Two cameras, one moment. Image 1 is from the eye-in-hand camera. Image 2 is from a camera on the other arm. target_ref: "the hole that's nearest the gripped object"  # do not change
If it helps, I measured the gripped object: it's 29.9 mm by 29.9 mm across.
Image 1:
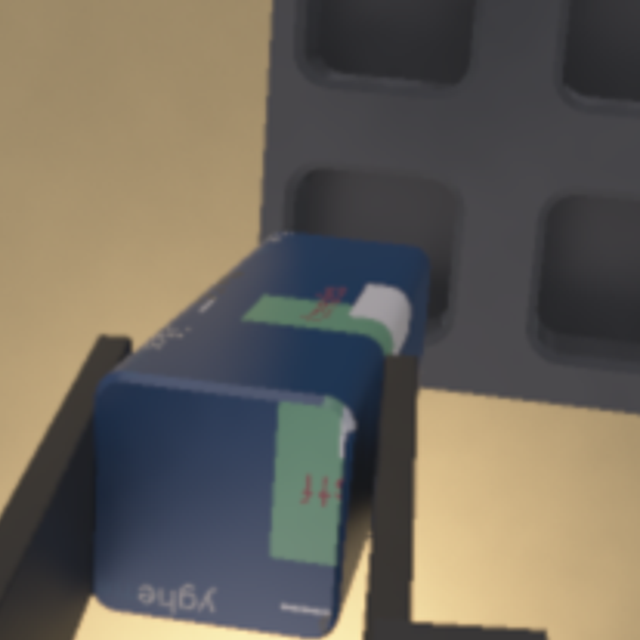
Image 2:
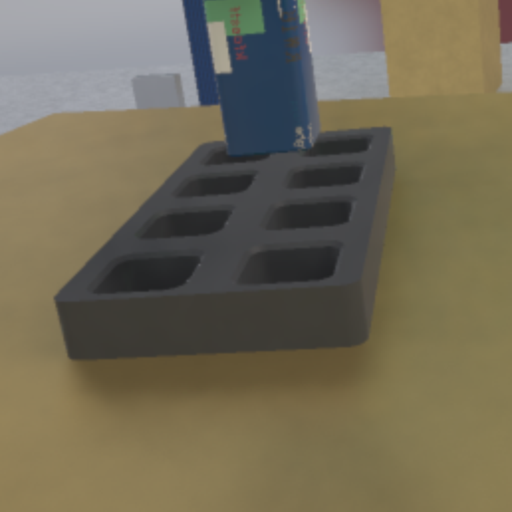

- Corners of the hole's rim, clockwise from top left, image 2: [251, 246], [341, 240], [330, 277], [232, 283]
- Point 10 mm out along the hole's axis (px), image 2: [285, 236]
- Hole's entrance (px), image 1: [369, 255]
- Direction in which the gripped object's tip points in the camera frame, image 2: [0.12, 0.94, 0.32]
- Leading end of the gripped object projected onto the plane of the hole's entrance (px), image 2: [292, 258]
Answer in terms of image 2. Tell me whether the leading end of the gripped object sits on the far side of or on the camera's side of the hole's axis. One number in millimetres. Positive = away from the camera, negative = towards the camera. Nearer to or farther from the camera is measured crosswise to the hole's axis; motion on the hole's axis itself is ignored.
+2.3
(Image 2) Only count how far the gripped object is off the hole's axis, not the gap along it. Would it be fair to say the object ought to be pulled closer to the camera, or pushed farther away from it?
pulled
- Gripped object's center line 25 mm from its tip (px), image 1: [313, 363]
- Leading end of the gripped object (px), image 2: [275, 143]
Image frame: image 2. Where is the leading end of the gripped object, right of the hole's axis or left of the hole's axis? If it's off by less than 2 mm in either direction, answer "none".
none
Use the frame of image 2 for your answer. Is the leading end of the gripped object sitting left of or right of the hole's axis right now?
Right
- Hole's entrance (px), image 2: [288, 261]
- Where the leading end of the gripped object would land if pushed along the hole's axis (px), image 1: [380, 260]
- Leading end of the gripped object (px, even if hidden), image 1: [342, 318]
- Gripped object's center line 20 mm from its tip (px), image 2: [268, 88]
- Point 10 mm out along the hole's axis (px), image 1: [362, 266]
